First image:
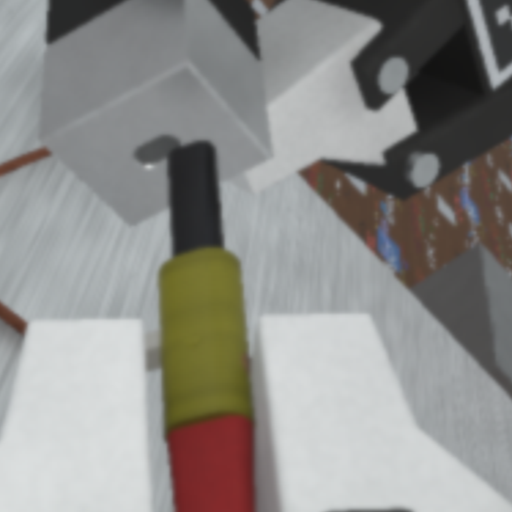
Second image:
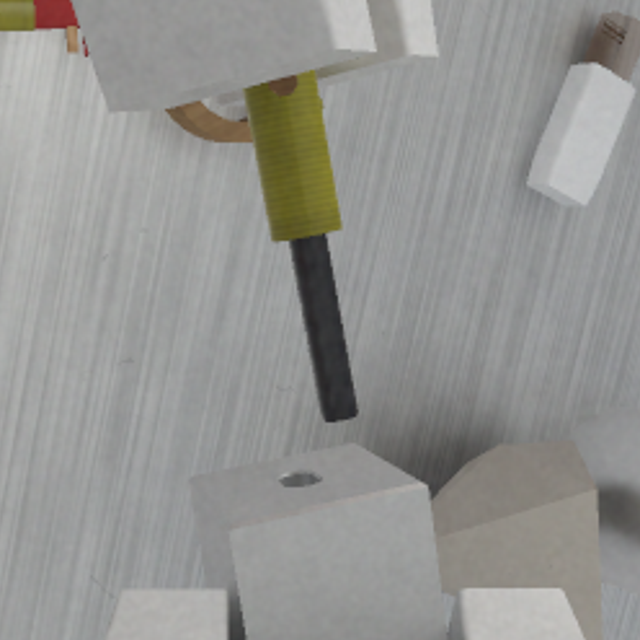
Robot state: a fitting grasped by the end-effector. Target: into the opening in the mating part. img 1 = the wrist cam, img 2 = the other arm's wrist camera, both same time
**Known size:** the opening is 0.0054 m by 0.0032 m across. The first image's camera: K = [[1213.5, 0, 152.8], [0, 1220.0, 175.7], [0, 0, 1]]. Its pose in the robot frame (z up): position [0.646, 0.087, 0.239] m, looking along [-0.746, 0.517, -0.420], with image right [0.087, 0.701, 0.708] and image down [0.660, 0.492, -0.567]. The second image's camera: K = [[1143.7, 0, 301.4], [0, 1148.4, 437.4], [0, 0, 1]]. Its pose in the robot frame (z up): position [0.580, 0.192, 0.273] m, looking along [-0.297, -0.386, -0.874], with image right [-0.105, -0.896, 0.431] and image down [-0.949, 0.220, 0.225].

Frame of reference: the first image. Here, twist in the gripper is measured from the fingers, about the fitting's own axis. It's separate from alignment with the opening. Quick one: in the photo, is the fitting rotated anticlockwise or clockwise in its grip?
It's rotated anticlockwise in its grip.

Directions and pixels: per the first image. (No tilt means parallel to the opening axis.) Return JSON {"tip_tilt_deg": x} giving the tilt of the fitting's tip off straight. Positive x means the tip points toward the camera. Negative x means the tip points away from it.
{"tip_tilt_deg": 2}

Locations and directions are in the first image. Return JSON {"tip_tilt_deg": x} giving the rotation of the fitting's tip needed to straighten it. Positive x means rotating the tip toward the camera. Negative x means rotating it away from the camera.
{"tip_tilt_deg": -2}

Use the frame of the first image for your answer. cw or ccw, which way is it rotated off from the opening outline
cw

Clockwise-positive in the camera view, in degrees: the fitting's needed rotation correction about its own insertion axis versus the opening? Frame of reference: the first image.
-10°

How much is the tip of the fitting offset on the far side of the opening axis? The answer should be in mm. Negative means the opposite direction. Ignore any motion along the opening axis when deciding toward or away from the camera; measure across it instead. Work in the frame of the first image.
-5.6

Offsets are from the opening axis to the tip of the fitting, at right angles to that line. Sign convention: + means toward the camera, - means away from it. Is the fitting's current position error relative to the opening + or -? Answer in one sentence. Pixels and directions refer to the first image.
The error is +.
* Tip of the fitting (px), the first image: (191, 152)
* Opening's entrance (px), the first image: (157, 151)
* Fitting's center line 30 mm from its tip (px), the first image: (208, 411)
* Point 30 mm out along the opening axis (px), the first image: (164, 383)
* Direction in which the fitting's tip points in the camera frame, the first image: [-0.03, -0.74, 0.67]
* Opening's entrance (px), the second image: (299, 478)
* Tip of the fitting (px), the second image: (339, 415)
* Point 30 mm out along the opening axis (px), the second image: (246, 131)
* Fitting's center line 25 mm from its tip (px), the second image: (283, 107)
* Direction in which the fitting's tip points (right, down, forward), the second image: [0.18, 0.96, 0.20]
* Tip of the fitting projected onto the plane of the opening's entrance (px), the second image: (349, 486)
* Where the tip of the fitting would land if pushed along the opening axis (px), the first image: (189, 111)

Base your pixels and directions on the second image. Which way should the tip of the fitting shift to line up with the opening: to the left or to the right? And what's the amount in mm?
Left, 4.2 mm

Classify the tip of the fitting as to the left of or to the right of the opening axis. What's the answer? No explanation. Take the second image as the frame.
Right
